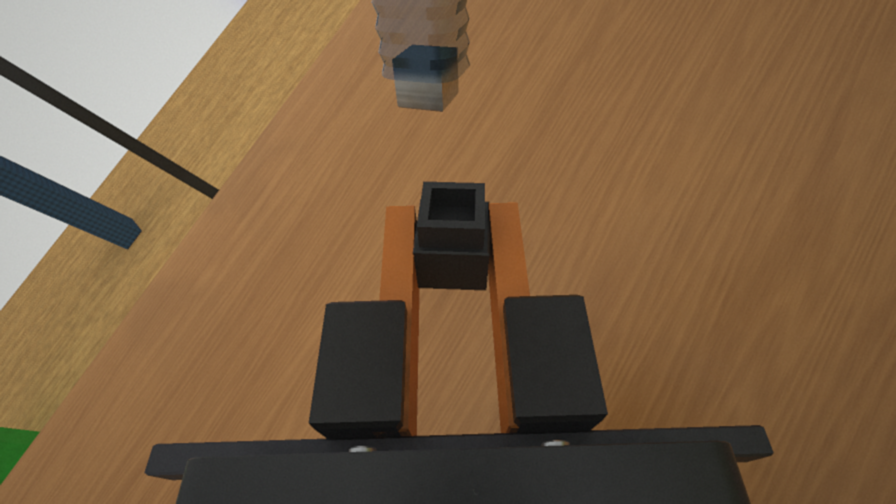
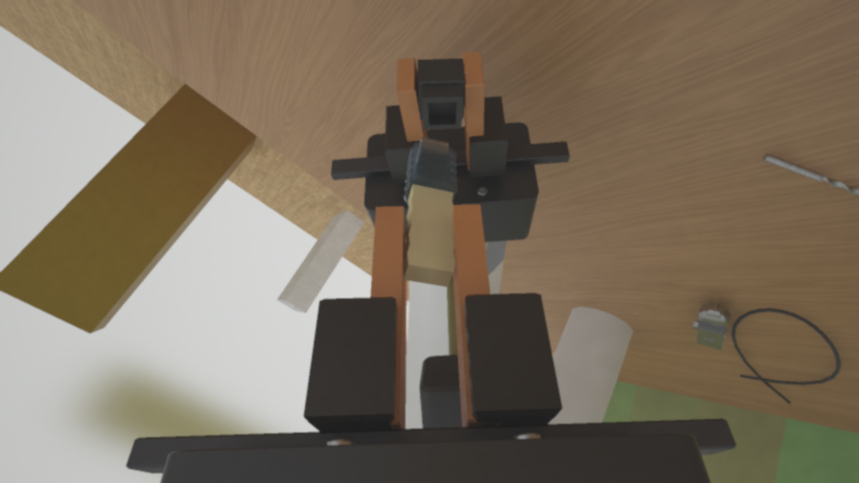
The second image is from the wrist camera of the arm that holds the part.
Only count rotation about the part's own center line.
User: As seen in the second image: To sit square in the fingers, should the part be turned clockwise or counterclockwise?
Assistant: Counterclockwise

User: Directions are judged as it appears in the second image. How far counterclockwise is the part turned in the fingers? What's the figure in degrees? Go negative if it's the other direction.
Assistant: -14.9

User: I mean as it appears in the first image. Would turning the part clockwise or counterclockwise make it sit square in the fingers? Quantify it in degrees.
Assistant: Counterclockwise, 14.9°

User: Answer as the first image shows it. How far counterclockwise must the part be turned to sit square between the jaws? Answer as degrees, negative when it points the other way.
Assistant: +14.9
